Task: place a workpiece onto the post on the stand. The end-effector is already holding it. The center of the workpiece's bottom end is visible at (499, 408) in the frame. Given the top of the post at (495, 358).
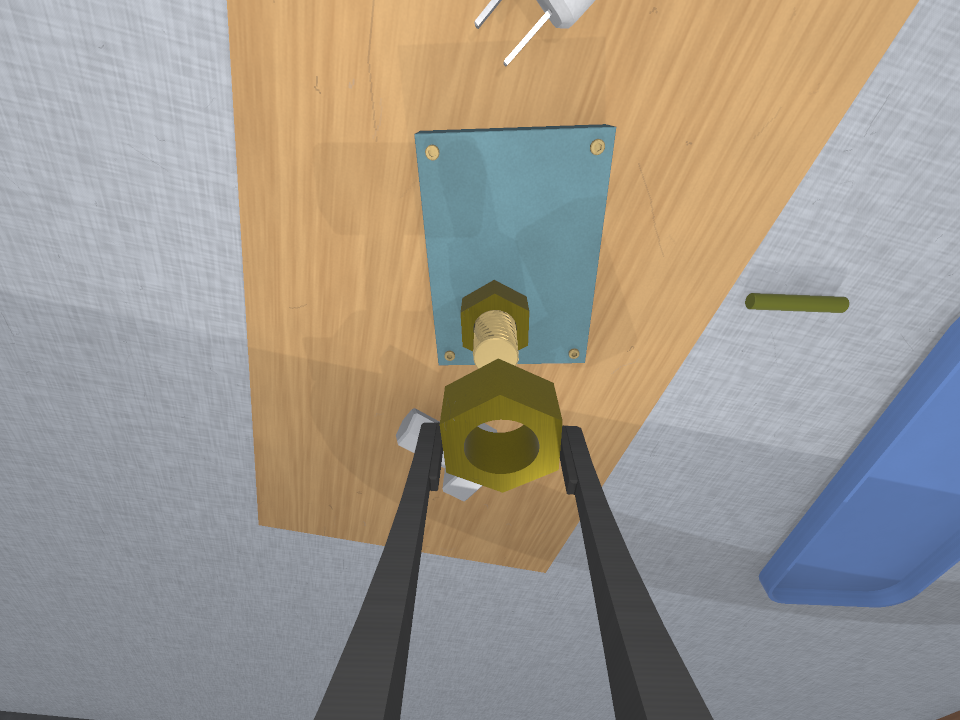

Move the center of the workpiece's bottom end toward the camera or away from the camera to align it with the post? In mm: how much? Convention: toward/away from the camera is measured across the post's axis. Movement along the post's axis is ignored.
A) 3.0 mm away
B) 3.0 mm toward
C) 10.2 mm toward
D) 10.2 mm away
D
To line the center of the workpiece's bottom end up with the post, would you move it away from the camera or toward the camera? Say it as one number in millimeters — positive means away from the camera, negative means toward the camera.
10.2
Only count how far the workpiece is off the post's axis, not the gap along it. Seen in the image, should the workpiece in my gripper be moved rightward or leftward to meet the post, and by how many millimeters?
Leftward, 0.6 mm
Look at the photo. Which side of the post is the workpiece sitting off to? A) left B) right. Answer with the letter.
B
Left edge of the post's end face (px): (474, 358)
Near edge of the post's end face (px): (495, 339)
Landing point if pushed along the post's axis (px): (496, 331)
